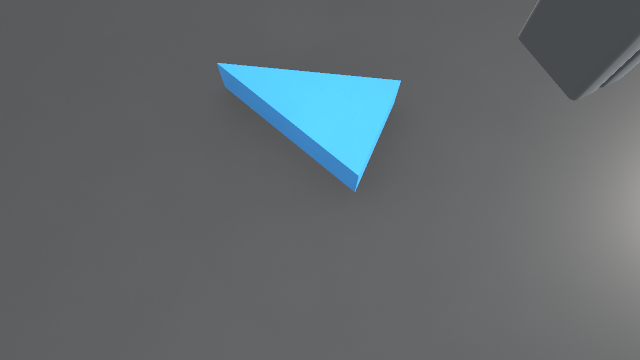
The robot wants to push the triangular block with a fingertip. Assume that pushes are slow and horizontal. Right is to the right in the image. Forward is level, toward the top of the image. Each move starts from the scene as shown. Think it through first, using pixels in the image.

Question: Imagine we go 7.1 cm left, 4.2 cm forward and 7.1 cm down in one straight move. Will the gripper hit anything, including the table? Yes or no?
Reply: Path of the gripper's tip: [568, 55] to [305, 79]
Height above the table: 7.1 cm to 0.1 cm
After 8.4 cm, a finger hits the triangular block at [344, 75].
Answer: Yes

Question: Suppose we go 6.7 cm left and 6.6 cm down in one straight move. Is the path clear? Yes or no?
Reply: Path of the gripper's tip: [568, 55] to [315, 160]
Height above the table: 7.1 cm to 0.6 cm
After 7.7 cm, a finger hits the triangular block at [334, 126].
Answer: No

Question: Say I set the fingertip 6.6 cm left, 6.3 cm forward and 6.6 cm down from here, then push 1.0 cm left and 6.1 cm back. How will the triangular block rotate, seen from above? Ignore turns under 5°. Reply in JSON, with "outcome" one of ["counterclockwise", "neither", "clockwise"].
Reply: Center of mass: [323, 115]
Path: [318, 36] to [295, 155]
Looking along the push, its line passes 0.9 cm right of the center of mass.
Pushing on the right turns it counterclockwise.
Answer: {"outcome": "counterclockwise"}

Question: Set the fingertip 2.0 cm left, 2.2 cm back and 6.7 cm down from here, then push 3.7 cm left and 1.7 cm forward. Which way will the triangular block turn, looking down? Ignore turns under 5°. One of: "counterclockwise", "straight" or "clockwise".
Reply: Center of mass: [323, 115]
Path: [435, 213] to [339, 172]
Looking along the push, its line passes 1.9 cm left of the center of mass.
Pushing on the left turns it clockwise.
Answer: clockwise

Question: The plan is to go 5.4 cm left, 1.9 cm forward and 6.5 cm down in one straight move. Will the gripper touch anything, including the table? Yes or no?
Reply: Path of the gripper's tip: [568, 55] to [345, 118]
Height above the table: 7.1 cm to 0.7 cm
After 7.3 cm, a finger hits the triangular block at [379, 129].
Answer: Yes

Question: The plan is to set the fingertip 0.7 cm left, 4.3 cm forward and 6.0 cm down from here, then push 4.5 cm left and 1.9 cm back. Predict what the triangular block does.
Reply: Center of mass: [323, 115]
Path: [454, 65] to [350, 101]
The line of the push goes through the center of mass.
That leaves almost no lever to turn it.
Answer: It slides along with almost no turn.
